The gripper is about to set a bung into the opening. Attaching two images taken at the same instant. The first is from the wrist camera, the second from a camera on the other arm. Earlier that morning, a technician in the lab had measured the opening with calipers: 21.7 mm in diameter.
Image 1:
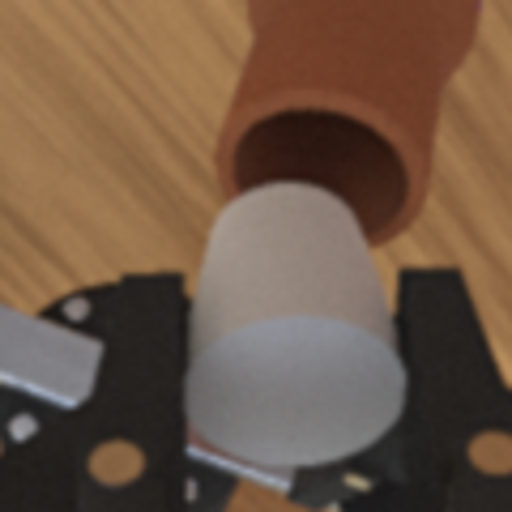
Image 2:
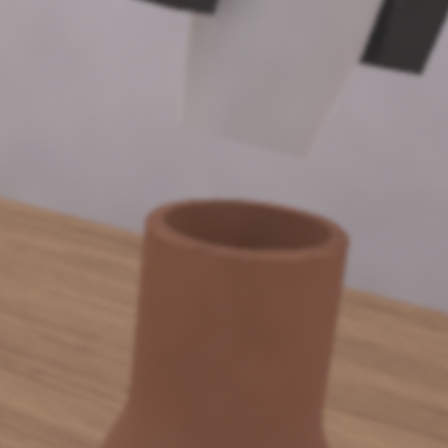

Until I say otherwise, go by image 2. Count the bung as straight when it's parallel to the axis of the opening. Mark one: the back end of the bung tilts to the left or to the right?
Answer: right
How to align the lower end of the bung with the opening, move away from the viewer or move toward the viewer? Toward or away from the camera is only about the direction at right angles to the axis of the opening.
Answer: away
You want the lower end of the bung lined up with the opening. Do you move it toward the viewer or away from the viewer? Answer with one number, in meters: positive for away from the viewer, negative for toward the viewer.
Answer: 0.001
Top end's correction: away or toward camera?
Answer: toward
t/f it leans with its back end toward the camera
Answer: false
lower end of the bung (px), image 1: (285, 242)
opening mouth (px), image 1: (319, 178)
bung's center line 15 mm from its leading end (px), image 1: (291, 335)
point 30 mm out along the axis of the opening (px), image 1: (269, 371)
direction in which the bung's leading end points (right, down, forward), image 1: [0.00, -0.62, 0.79]
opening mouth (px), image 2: (246, 225)
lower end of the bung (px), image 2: (242, 140)
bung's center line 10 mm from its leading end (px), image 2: (266, 61)
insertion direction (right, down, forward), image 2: [-0.05, 0.93, 0.37]
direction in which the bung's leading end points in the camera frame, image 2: [-0.26, 0.94, 0.23]
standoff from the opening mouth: 0.011 m
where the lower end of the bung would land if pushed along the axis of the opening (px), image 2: (232, 225)
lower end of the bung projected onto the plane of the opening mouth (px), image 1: (302, 178)
